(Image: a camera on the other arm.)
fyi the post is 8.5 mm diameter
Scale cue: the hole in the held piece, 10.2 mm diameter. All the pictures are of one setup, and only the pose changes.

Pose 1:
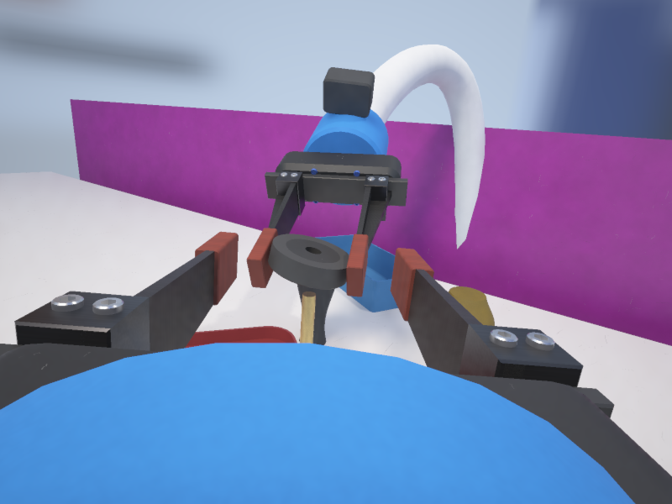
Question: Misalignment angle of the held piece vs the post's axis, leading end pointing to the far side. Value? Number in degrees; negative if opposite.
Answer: +2.7

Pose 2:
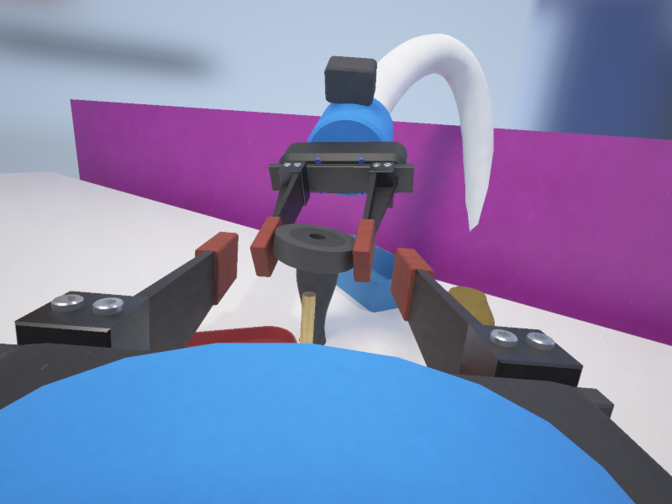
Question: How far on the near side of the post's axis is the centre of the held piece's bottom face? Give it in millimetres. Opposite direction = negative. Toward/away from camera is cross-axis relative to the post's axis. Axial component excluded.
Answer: +3.0
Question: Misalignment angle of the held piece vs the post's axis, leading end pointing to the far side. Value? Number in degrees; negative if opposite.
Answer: +1.3

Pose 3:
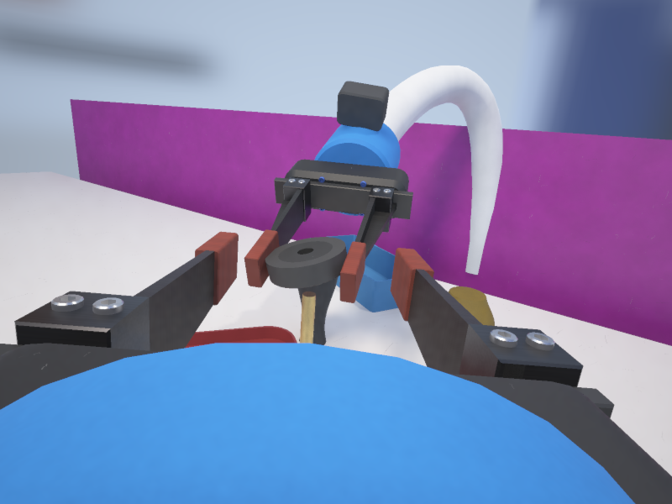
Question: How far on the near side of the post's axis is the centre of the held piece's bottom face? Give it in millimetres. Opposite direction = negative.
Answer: -3.0
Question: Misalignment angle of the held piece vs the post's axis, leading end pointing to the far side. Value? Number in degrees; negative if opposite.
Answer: +2.1

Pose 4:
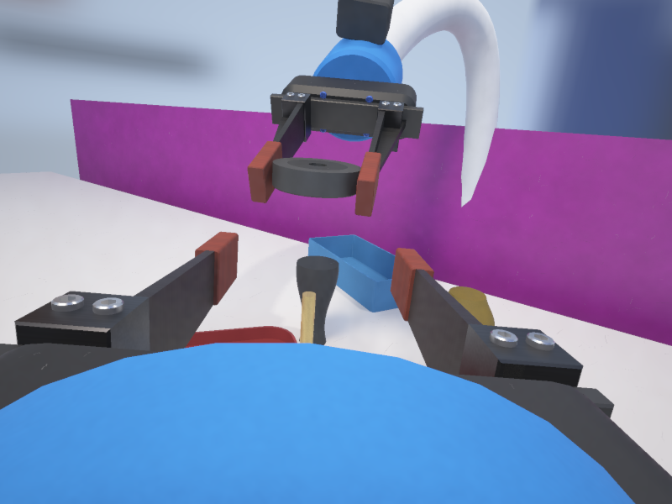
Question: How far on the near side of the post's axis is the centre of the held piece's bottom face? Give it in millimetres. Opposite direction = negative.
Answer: +1.6
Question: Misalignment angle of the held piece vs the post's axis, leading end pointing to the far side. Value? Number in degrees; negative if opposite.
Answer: +3.1

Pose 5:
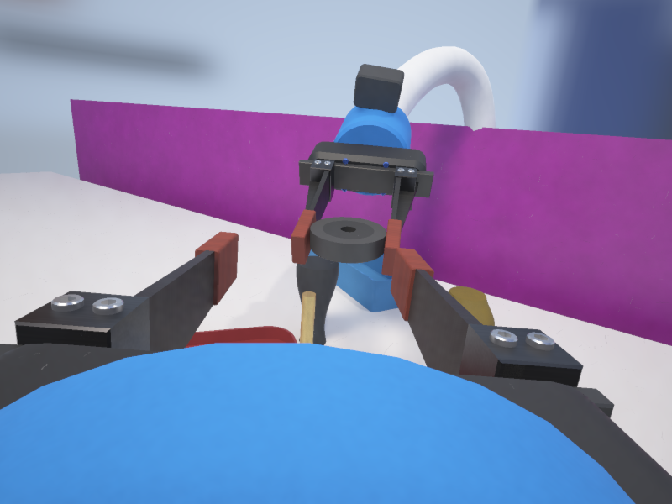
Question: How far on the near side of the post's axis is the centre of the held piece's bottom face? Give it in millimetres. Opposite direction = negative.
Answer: -23.8
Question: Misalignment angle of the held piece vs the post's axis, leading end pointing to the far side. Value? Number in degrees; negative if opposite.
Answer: +6.0

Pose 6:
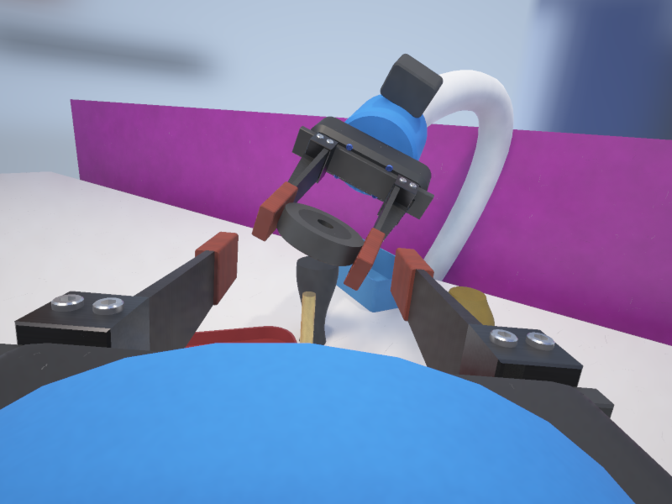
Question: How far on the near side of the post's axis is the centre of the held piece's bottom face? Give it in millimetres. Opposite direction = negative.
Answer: +6.3
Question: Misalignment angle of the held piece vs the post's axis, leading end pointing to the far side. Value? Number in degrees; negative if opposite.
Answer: +3.6

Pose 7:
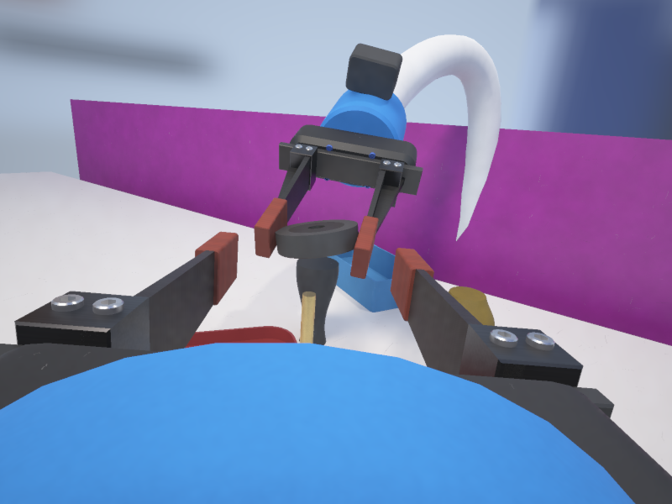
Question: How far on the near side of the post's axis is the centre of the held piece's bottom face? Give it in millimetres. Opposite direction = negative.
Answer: -1.8
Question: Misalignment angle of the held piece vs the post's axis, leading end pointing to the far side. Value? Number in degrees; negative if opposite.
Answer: -4.8

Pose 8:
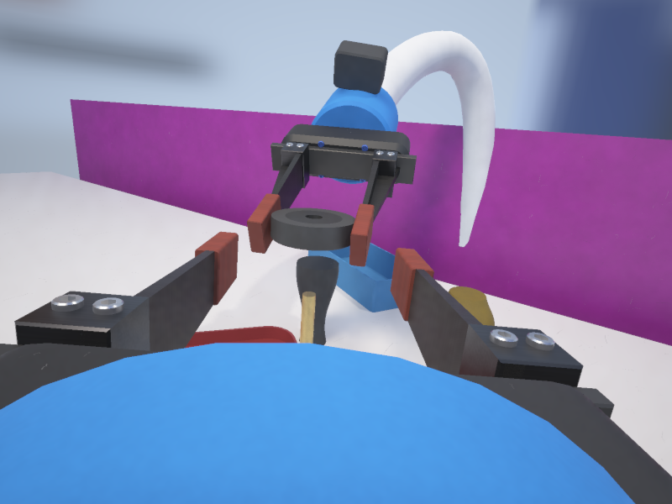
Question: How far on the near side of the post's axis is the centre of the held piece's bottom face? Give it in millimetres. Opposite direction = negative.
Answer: 0.0
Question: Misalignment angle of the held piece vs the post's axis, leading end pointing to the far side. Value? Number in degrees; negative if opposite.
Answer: 0.0
